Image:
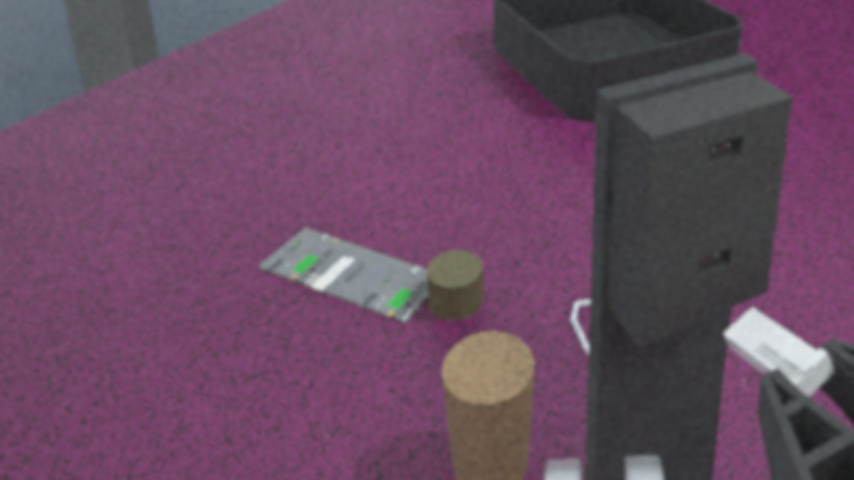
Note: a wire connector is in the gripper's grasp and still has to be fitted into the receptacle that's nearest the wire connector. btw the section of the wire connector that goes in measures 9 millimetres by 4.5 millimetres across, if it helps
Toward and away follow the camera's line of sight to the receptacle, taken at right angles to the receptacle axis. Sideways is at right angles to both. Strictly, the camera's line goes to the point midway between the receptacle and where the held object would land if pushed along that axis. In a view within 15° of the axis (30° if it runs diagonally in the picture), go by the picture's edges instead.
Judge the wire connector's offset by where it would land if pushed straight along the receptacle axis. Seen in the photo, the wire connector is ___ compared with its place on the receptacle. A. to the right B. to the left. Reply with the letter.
B
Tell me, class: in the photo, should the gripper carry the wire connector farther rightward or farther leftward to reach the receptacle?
It should carry it farther rightward.
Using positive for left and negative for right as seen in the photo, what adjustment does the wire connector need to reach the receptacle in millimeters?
-6.2 mm
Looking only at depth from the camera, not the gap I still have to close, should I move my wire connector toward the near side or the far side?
Toward the near side.
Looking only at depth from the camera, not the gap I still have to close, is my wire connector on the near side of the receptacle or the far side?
It's on the far side.
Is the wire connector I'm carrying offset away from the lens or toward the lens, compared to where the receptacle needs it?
It's offset away from the lens.
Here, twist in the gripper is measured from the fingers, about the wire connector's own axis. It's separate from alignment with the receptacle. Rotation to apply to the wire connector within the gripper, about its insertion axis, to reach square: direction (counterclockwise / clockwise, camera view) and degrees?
clockwise, 20°
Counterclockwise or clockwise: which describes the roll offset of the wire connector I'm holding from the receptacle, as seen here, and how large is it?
Counterclockwise, 21°.
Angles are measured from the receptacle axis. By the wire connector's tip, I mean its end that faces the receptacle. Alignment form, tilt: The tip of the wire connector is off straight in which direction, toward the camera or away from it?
The tip is off straight by 11° away from the camera.
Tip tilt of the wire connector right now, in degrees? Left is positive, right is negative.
+8°
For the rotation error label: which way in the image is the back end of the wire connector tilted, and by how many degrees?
Right, 8°
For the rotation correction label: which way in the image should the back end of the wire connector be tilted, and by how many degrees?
Left, 8°
